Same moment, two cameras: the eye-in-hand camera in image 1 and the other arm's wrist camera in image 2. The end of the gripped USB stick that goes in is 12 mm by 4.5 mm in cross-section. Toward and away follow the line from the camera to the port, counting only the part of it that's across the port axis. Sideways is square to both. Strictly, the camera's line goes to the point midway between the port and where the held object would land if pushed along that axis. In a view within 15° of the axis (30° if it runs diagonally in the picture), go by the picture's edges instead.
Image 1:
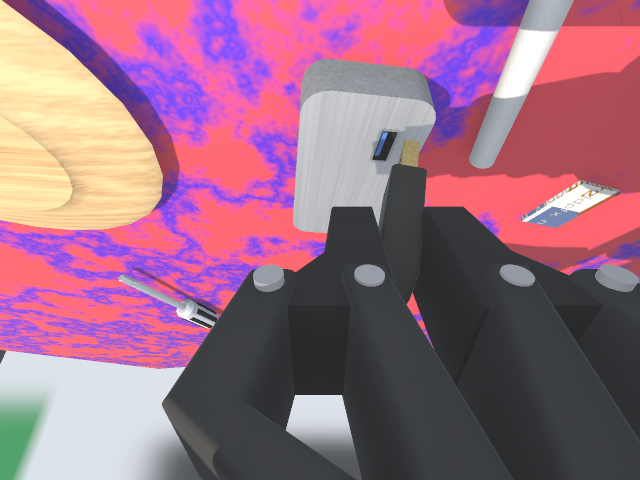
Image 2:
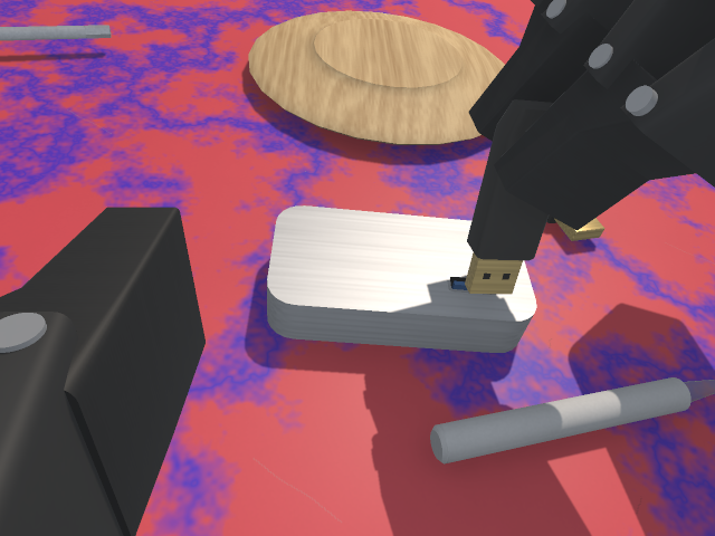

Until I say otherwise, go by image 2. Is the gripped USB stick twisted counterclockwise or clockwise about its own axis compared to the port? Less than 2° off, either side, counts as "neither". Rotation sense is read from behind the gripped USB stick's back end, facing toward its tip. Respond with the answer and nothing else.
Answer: Counterclockwise

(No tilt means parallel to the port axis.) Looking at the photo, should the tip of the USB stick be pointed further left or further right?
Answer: It should be pointed further left.

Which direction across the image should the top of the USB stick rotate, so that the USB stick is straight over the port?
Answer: Right

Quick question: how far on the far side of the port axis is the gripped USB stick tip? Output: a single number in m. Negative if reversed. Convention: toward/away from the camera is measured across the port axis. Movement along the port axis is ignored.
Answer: -0.0048

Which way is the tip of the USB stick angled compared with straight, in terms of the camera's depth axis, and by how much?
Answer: Toward the camera, 12°

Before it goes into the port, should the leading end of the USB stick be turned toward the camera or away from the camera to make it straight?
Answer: away

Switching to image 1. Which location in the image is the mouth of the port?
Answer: (384,146)

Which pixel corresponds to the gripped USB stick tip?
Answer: (407,155)

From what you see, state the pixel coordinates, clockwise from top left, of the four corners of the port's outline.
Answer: (382,130), (397,132), (385,160), (371,159)

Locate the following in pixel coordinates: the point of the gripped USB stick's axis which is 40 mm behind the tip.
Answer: (393,269)

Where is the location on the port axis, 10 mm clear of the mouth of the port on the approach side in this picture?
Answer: (387,170)

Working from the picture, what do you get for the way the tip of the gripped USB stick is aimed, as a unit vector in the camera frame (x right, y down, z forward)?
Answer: [0.23, -0.83, 0.50]

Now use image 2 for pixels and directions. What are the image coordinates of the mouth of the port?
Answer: (472,284)

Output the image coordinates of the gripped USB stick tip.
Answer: (488,289)

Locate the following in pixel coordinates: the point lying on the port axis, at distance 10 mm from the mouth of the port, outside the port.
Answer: (482,259)

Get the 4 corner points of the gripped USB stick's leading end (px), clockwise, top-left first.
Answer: (464,284), (506,285), (512,294), (469,294)

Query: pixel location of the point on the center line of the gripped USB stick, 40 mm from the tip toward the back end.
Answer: (531,145)

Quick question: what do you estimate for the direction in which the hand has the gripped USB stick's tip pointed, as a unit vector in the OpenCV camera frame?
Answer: [-0.12, 0.84, 0.53]

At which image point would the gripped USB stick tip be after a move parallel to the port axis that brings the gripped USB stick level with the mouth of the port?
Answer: (482,302)

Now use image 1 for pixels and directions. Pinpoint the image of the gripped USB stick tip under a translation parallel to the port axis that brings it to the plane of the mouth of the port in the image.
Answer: (405,143)
